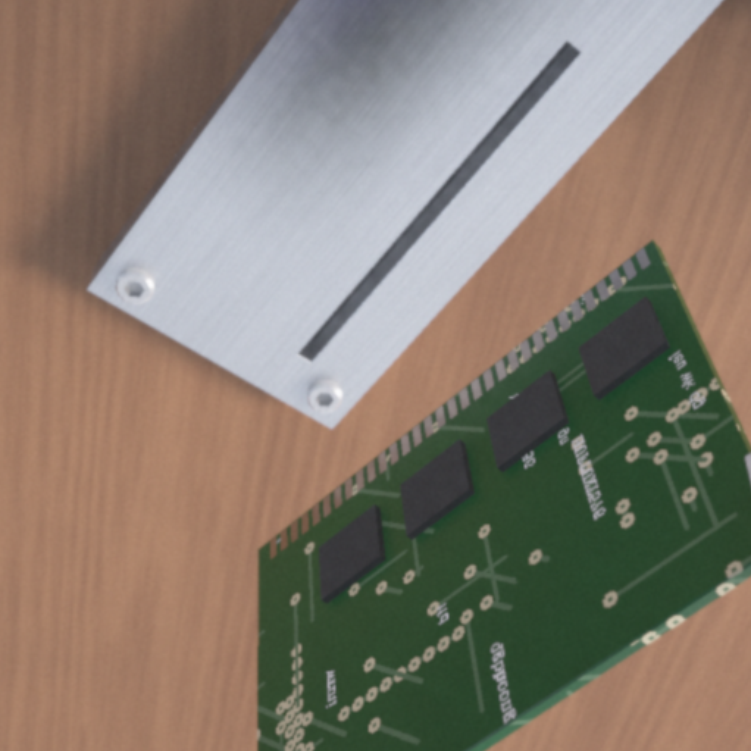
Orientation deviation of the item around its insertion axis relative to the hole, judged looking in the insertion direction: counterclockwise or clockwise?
clockwise
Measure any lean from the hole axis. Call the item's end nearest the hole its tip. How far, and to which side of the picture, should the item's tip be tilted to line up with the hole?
3° to the right
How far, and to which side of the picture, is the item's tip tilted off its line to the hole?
3° to the left
